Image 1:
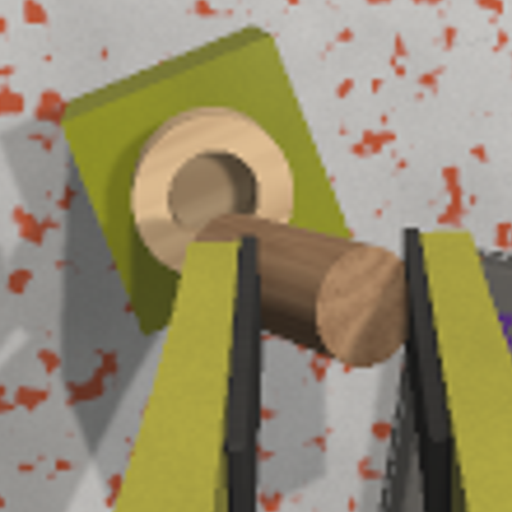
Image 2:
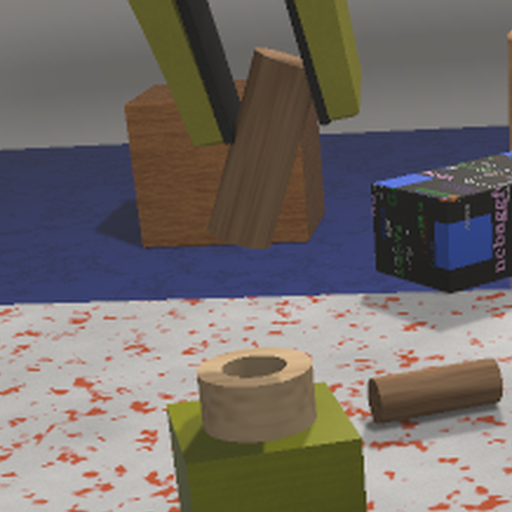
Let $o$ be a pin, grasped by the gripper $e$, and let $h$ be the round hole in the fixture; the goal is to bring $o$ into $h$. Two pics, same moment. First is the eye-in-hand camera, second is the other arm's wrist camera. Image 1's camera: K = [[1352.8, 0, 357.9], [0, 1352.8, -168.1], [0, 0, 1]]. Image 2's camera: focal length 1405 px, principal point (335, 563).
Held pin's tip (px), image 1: (231, 262)
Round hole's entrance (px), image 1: (213, 196)
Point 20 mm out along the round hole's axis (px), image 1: (223, 221)
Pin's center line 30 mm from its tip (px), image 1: (343, 298)
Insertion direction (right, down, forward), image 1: [-0.17, 0.09, 0.98]
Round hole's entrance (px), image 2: (254, 366)
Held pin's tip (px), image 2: (239, 237)
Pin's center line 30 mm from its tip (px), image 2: (279, 87)
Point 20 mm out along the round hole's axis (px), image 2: (244, 274)
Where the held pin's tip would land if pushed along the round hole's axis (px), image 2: (253, 372)
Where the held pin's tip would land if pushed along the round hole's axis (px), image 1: (217, 221)
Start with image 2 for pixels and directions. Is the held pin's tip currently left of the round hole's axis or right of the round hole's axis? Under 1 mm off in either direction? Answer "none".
none
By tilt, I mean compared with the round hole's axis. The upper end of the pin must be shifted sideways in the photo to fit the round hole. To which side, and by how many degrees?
Left, 21°
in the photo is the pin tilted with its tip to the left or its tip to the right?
left
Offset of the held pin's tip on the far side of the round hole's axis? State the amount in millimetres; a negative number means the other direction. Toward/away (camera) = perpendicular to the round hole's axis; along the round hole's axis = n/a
-4
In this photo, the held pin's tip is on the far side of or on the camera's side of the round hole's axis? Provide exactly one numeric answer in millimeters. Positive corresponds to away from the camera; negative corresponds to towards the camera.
-4
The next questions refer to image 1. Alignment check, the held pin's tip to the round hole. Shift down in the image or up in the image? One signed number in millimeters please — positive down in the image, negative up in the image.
-4
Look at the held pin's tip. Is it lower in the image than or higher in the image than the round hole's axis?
Lower
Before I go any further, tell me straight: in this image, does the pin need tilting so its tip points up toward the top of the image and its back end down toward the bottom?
Yes
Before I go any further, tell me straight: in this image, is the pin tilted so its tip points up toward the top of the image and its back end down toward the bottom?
No
